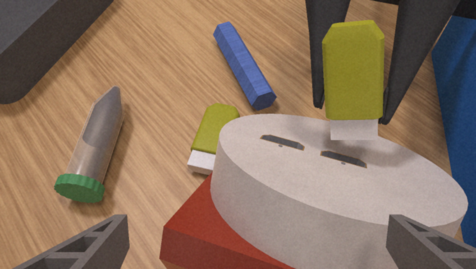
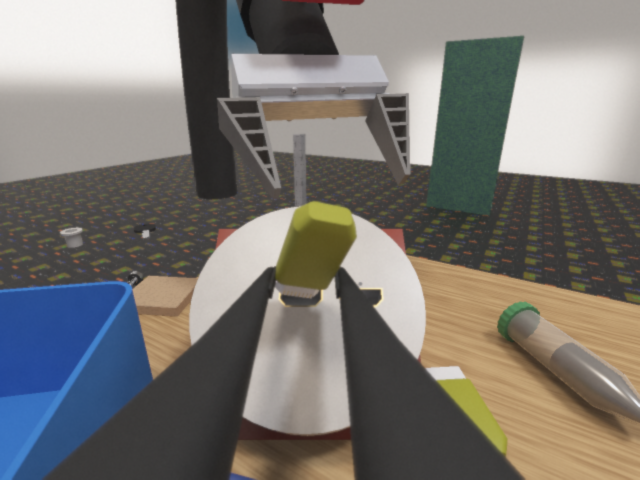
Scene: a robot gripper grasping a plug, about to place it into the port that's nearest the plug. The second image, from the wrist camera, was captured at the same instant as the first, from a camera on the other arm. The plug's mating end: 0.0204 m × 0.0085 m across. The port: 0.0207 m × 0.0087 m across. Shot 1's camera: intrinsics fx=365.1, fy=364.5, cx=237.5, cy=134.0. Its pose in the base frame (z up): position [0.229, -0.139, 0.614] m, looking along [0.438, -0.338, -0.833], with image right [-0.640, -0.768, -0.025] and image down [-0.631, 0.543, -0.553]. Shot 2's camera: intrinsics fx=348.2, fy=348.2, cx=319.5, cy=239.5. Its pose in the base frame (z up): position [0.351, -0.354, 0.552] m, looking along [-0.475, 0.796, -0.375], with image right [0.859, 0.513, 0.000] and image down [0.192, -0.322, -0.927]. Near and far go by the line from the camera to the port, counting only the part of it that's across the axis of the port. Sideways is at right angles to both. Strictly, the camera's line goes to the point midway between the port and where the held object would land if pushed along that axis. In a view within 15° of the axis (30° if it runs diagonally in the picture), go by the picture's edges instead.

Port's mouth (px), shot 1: [343, 158]
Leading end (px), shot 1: [353, 136]
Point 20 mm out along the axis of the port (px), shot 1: [355, 119]
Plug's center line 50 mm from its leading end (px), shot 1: [352, 27]
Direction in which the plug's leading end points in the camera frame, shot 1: [0.15, 0.89, 0.43]
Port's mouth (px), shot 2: [300, 297]
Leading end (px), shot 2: [296, 288]
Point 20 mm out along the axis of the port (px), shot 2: [298, 280]
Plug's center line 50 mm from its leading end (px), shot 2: [329, 216]
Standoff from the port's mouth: 12 mm
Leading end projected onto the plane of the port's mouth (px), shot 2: [297, 298]
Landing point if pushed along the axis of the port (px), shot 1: [346, 158]
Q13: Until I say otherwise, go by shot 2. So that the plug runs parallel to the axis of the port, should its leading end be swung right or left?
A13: Right
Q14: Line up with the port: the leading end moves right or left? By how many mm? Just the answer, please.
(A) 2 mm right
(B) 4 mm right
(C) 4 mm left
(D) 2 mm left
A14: A
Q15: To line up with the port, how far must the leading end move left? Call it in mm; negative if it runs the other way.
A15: -2
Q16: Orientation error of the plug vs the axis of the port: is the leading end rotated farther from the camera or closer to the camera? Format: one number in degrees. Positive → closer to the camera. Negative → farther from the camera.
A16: 7.5
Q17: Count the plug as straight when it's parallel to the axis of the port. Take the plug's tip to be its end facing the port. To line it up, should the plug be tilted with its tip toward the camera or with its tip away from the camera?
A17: Tilt it 7.5° with its tip away from the camera.
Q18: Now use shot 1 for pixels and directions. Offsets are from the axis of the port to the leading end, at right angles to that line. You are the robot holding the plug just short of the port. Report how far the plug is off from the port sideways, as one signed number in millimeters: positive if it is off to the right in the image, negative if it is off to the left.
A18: +1 mm
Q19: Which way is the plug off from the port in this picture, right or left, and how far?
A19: Right, 1 mm
